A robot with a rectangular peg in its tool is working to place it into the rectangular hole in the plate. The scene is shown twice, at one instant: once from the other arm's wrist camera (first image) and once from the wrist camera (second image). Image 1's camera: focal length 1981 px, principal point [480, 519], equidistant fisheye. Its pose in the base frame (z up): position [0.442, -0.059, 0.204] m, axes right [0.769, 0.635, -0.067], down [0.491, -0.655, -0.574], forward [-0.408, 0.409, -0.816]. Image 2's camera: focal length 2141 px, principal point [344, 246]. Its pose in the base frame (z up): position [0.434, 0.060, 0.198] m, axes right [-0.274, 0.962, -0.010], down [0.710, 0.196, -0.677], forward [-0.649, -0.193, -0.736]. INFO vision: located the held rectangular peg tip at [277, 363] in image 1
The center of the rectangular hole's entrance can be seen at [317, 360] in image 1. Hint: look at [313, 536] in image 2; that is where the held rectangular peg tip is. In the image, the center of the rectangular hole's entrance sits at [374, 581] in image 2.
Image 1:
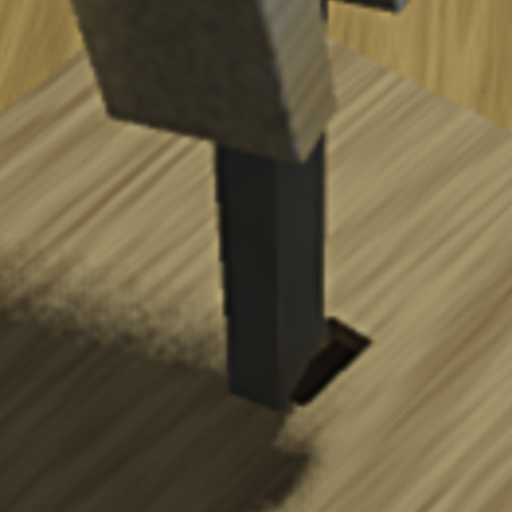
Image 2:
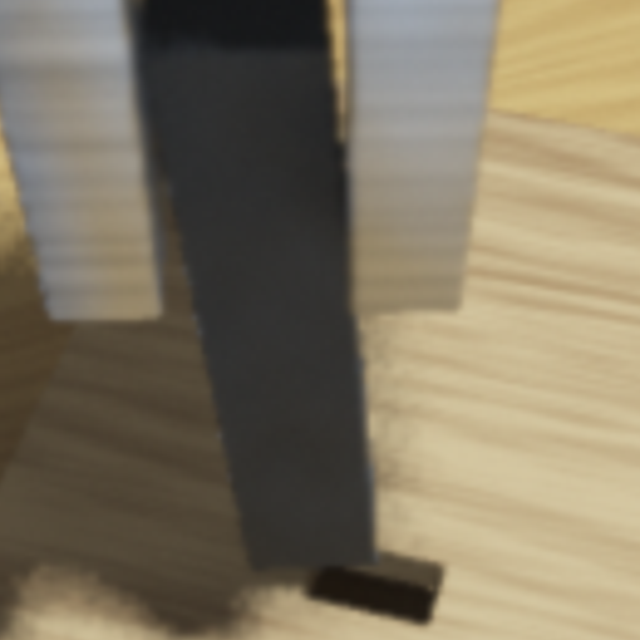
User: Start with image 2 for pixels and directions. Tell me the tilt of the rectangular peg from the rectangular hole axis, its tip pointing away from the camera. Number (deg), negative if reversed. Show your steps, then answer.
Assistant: Tip at [313, 536]
50 mm back along its center line: [266, 224]
If it were straight, that would be at [298, 133]
The difference has a component of 83.4 px toward the camera
At about 10.15 px/mm, that's 83.4 / 10.15 = 8.2 mm
Its tail end leans asin(8.2 / 50) = 9° that way, so its tip points away from the camera
So: 9
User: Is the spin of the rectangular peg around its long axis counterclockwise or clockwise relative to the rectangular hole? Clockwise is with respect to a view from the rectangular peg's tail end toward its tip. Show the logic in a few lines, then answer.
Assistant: Across its tip, its midline runs from [249, 538] to [377, 533]
Matched to the rectangular hole, that would run from [251, 521] to [375, 550]
So it's rolled about 17° counterclockwise
So: counterclockwise
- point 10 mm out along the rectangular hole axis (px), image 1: [304, 302]
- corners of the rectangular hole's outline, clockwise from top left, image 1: [258, 380], [330, 314], [375, 341], [303, 409]
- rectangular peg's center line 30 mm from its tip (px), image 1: [272, 192]
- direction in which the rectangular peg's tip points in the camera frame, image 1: [-0.07, 0.48, 0.87]
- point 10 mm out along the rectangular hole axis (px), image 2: [374, 516]
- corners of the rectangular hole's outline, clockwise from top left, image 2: [320, 535], [448, 564], [429, 628], [298, 597]
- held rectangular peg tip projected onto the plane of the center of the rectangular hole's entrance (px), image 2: [314, 568]
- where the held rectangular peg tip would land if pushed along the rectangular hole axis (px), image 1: [284, 392]
